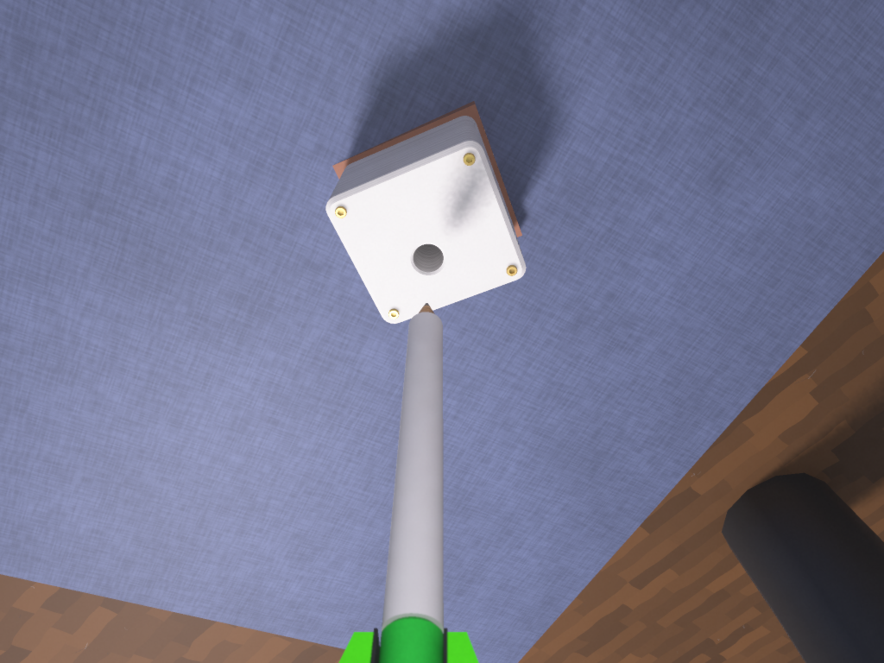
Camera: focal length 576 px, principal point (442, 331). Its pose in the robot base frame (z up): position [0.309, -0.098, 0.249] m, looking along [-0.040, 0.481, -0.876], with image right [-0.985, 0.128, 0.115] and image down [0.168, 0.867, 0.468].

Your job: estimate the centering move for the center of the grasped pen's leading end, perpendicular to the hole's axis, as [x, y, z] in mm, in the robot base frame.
[-1.1, -6.9, 0.3]

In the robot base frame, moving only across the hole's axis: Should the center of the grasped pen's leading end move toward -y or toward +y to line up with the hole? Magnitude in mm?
7 mm -y

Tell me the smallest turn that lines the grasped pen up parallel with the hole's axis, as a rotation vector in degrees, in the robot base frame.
[2, 0, 0]

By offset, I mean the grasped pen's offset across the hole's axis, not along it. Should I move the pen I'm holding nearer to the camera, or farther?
I should move it nearer.

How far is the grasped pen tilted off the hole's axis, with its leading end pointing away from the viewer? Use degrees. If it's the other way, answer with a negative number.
-2

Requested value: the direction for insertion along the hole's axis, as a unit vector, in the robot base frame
[-0.12, -0.03, -0.99]
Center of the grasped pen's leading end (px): (426, 304)
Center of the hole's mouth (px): (428, 259)
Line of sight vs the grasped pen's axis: 30°
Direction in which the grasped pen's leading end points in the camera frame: [0.00, -0.54, 0.84]
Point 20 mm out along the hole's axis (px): (427, 282)
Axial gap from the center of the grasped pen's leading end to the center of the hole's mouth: 22 mm
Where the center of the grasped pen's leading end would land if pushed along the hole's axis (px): (427, 276)
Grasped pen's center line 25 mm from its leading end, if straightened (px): (425, 342)
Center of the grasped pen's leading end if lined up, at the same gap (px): (427, 285)
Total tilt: 2°
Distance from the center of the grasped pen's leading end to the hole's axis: 7 mm
